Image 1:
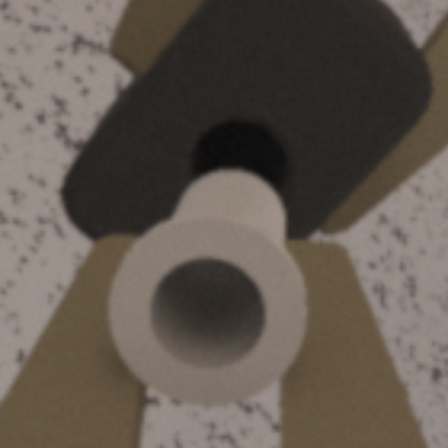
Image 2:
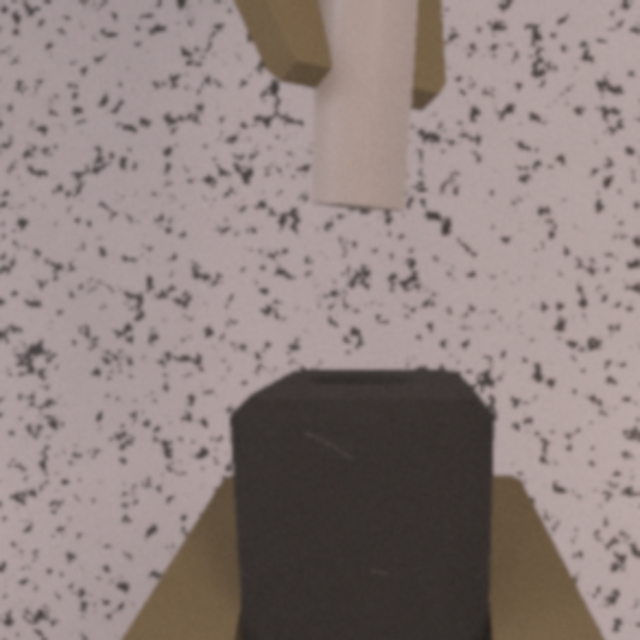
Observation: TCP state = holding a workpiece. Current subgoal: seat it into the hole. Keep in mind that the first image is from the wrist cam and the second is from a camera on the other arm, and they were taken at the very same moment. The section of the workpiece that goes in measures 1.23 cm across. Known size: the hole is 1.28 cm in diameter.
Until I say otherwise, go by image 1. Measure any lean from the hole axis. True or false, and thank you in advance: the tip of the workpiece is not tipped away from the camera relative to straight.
False
